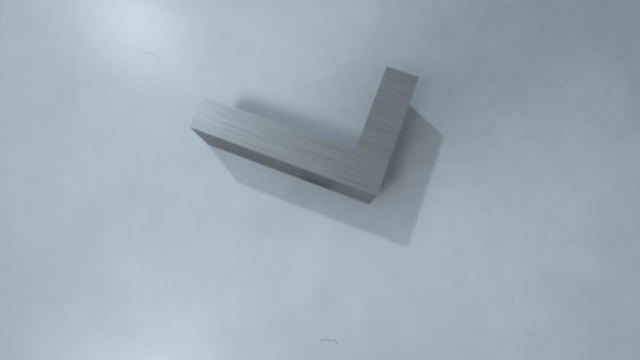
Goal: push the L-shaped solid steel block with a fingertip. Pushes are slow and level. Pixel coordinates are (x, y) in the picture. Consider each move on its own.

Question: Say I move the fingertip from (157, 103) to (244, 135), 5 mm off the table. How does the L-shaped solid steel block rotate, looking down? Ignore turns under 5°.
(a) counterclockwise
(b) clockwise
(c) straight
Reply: c

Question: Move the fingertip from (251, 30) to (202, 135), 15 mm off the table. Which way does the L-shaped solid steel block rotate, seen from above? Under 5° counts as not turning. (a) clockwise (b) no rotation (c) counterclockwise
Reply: c

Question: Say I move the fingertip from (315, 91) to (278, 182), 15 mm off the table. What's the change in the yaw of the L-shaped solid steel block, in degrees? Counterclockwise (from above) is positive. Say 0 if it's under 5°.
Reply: 26

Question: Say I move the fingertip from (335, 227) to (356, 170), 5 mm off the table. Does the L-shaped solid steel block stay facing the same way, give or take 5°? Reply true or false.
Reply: false

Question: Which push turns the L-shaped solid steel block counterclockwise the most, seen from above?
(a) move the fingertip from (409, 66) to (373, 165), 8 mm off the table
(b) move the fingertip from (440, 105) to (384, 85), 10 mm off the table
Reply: (b)

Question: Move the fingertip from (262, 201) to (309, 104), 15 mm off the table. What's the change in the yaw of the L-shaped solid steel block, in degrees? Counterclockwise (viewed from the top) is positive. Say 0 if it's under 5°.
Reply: -39
